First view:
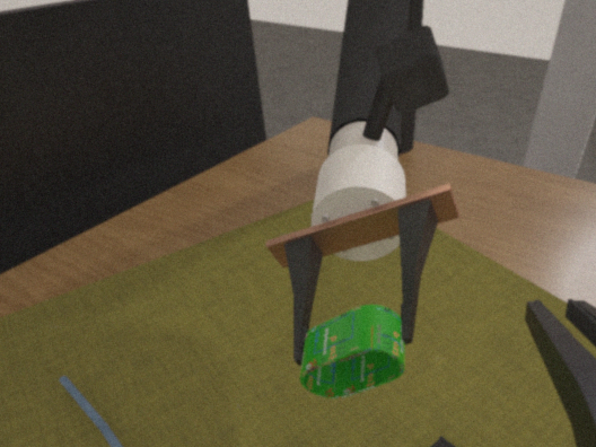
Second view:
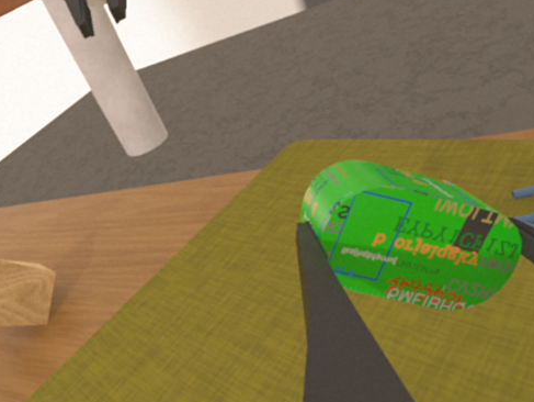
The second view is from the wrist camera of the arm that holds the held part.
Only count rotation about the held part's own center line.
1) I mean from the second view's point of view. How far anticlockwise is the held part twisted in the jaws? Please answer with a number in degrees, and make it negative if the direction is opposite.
-15
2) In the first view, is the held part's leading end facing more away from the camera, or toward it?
toward
